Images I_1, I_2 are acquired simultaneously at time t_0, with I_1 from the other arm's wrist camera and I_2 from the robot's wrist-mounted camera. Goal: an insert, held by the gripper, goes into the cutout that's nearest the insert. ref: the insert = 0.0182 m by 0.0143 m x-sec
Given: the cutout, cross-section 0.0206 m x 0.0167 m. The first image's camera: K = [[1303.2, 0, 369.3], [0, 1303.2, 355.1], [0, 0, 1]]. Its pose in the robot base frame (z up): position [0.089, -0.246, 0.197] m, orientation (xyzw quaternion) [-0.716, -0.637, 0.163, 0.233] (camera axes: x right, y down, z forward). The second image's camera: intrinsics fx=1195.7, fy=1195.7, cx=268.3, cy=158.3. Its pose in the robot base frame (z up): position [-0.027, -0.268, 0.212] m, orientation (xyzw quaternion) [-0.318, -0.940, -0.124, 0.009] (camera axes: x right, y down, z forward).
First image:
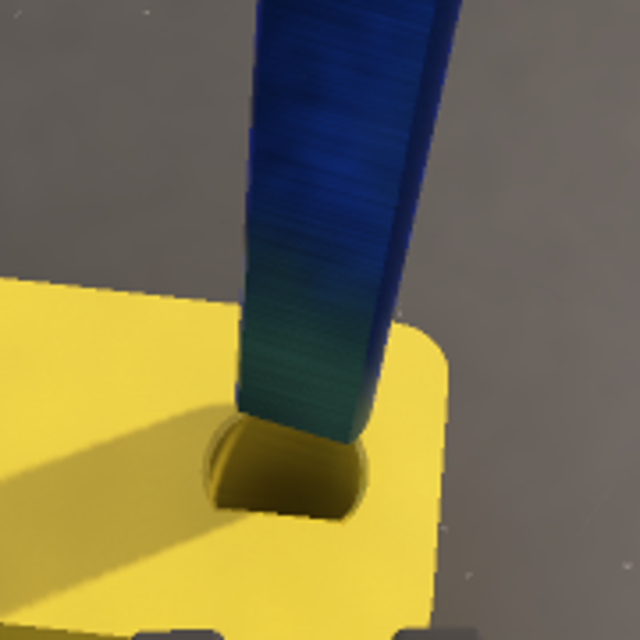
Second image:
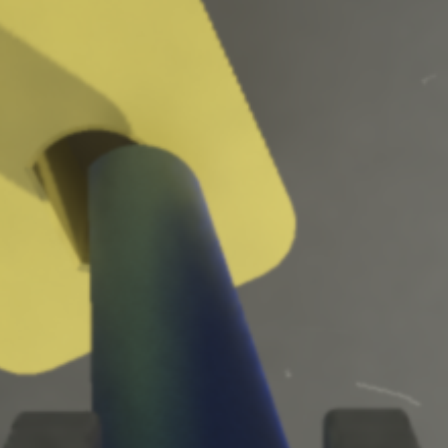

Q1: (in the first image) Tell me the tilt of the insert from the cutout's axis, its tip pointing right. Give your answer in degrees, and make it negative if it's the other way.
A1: -3
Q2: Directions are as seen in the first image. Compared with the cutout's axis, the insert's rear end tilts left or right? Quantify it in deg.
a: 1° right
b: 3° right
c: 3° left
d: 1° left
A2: b
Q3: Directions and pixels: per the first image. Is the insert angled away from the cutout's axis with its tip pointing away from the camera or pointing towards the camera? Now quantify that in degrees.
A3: Towards, 2°
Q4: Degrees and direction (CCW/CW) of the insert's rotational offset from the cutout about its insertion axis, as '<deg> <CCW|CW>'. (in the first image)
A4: 10 CW
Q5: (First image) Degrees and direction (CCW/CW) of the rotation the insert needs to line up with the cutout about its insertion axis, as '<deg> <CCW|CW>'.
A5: 10 CCW
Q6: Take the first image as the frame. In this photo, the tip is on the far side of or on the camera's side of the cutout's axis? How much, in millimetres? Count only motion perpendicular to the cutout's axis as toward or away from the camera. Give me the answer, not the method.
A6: Far side, 6 mm
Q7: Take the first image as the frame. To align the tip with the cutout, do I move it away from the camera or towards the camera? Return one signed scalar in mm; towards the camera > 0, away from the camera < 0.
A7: +6
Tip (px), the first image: (304, 396)
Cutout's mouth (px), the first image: (285, 469)
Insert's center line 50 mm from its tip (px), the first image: (341, 124)
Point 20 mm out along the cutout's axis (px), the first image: (287, 391)
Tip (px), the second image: (139, 208)
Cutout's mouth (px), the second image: (96, 199)
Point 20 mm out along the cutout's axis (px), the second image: (89, 240)
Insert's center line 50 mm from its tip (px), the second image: (161, 357)
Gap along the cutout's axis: 9 mm
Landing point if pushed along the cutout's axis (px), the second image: (139, 191)
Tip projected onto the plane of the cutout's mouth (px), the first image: (303, 430)
